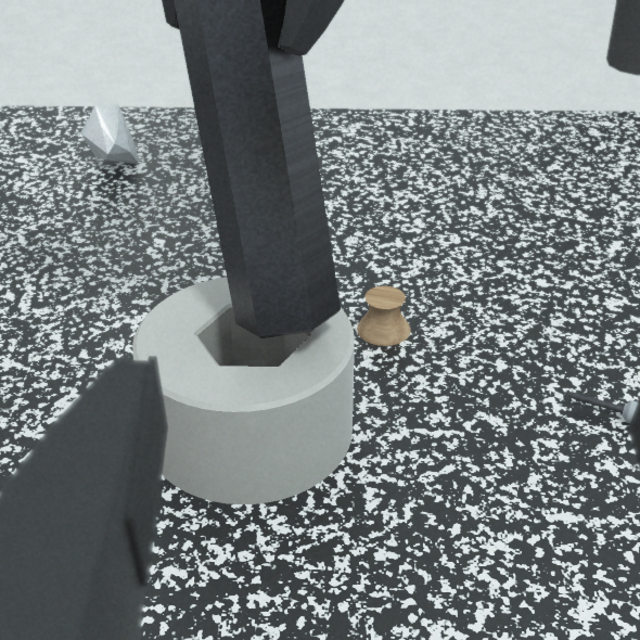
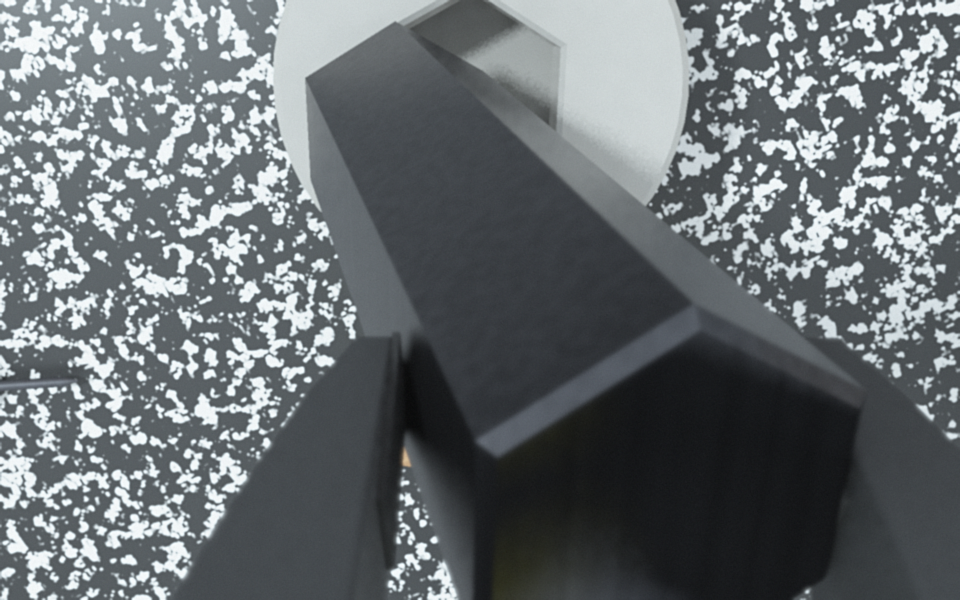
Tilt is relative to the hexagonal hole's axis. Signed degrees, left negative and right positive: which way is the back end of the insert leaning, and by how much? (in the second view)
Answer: +15°
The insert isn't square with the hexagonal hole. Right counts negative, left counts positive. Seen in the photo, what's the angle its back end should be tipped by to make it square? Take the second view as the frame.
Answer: 15°
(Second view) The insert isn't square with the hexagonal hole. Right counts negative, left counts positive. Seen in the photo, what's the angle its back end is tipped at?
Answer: -15°
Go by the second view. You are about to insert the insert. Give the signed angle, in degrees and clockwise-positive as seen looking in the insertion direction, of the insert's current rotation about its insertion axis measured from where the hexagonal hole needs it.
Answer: -2°
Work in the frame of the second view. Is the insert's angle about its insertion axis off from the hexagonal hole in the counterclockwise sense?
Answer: Yes.
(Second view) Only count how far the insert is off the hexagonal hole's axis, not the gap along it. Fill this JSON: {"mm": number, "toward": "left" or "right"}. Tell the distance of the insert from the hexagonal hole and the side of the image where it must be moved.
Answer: {"mm": 12.0, "toward": "right"}
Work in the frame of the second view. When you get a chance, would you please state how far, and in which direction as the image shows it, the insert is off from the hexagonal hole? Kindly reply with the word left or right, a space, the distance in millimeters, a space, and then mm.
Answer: left 12.0 mm
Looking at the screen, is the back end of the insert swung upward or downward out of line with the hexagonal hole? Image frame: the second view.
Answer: downward
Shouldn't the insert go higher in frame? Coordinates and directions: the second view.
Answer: Yes
